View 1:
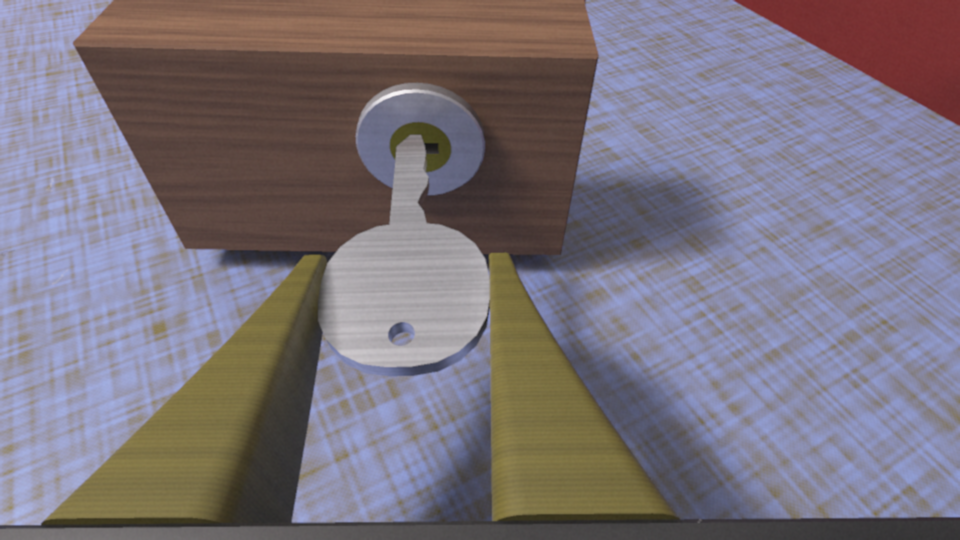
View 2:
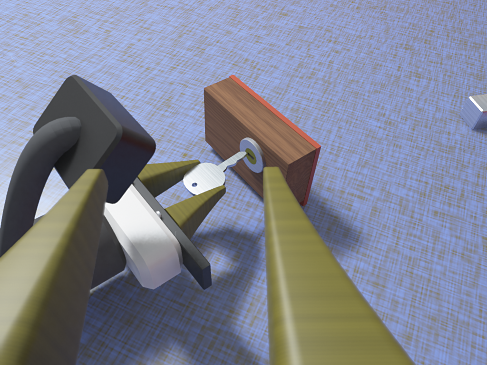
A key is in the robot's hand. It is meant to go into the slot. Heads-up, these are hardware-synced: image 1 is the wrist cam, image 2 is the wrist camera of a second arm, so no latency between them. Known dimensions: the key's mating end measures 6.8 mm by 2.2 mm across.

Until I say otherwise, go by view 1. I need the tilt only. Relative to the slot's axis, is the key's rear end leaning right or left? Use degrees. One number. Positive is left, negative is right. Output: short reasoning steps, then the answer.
Tip at (416, 139)
30 mm back along its center line: (407, 265)
If it were straight, that would be at (401, 253)
The difference has a component of 7.4 px right
At about 6.26 px/mm, that's 7.4 / 6.26 = 1.2 mm
Its rear end leans asin(1.2 / 30) = 2° that way, so its tip points left
So: -2
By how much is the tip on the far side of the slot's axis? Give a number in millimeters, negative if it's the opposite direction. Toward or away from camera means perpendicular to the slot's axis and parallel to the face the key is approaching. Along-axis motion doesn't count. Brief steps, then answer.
View 1: tip at (416, 139), slot at (420, 148)
View 2: tip at (245, 153), slot at (250, 156)
Let g be the gap along the axis, d the offset away from view 1's camera, and s the offset to the right in view 1
s ≈ -1.1 mm
In view 1 it looks -1.5 mm out along the axis: 0.6 g + 0.8 d + 0.01 s = -1.5
In view 2 it looks 2.1 mm out along the axis: 0.88 g + 0.42 d - 0.21 s = 2.1
Solving: g = 4.7 mm, d = -5.4 mm
So: -5.4
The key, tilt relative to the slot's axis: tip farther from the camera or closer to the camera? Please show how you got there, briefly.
Tip at (416, 139)
30 mm back along its center line: (407, 265)
If it were straight, that would be at (401, 253)
The difference has a component of 12.6 px farther from the camera
At about 4.12 px/mm, that's 12.6 / 4.12 = 3.1 mm
Its rear end leans asin(3.1 / 30) = 6° that way, so its tip points closer to the camera
So: closer
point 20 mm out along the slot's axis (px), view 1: (412, 215)
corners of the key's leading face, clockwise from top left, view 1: (410, 135), (420, 134), (422, 143), (411, 143)
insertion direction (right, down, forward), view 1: [0.00, -0.76, 0.65]
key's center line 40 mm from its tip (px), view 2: (199, 183)
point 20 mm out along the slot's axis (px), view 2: (228, 168)
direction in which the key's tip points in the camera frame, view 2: [0.77, -0.52, 0.36]
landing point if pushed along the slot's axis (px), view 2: (251, 150)
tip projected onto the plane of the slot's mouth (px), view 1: (417, 125)
